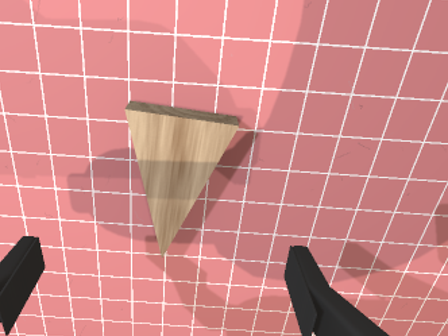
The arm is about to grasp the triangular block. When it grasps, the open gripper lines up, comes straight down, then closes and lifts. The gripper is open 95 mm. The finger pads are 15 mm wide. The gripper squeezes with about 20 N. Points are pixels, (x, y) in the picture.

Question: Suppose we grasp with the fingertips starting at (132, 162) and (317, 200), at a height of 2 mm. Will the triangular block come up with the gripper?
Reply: Yes
